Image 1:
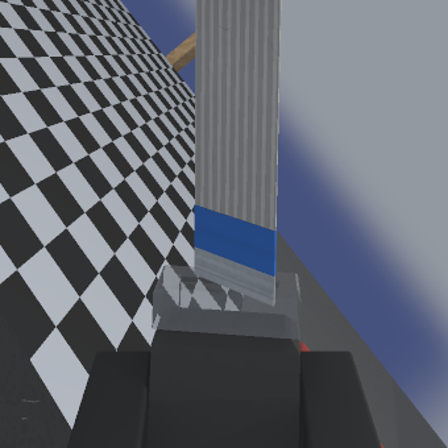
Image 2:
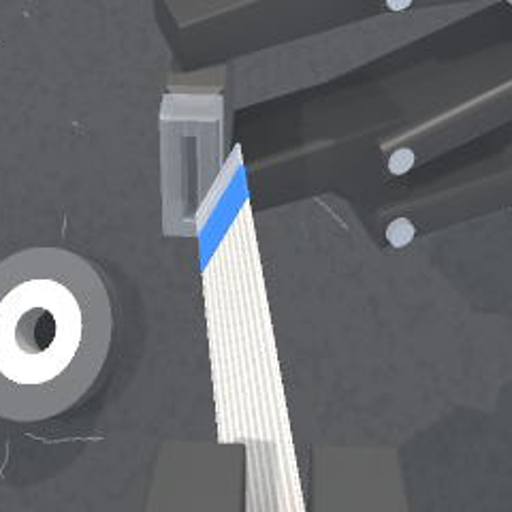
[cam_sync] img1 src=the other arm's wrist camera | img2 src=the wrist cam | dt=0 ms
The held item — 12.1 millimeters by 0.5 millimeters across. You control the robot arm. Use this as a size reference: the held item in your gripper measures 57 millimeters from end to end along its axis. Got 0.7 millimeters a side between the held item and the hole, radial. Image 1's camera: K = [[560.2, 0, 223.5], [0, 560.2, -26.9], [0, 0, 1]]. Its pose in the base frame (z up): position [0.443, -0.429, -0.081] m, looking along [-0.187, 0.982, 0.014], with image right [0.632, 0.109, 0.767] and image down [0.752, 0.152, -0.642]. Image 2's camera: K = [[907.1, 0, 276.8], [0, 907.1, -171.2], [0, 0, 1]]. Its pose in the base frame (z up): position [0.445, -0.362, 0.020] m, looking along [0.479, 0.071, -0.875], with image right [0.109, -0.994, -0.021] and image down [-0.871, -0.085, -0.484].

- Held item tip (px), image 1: [232, 288]
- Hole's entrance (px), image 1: [228, 280]
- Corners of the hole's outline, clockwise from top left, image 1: [181, 274], [277, 280], [277, 286], [179, 280]
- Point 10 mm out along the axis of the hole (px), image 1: [230, 206]
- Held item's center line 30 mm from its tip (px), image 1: [235, 66]
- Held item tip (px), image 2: [217, 179]
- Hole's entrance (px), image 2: [190, 180]
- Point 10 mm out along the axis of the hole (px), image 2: [181, 237]
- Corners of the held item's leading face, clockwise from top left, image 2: [236, 143], [239, 144], [198, 214], [195, 213]
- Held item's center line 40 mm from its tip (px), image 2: [259, 487]
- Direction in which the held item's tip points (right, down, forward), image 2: [-0.16, -0.34, 0.93]
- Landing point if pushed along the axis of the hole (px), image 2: [217, 176]
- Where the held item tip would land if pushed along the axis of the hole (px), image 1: [232, 293]

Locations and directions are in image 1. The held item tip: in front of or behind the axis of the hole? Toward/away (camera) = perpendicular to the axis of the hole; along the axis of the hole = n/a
In front

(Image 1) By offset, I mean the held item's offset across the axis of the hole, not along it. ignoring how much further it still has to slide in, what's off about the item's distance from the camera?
it's too close

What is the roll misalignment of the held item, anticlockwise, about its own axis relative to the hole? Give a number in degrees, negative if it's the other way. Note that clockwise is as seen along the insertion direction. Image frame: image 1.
-27

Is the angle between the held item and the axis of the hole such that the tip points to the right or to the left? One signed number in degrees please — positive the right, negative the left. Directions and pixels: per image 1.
+1

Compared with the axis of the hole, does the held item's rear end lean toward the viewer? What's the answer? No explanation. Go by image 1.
Yes

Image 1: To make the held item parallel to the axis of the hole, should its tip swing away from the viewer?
No

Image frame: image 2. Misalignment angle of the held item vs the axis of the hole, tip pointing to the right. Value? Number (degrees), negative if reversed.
-10

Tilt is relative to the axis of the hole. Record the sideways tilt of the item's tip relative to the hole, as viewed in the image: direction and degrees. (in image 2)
Left, 10°

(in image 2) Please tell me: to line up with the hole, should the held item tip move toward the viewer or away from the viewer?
Away

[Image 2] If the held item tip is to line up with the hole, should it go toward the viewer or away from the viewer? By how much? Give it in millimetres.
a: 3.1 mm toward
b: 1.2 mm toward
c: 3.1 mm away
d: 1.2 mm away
d
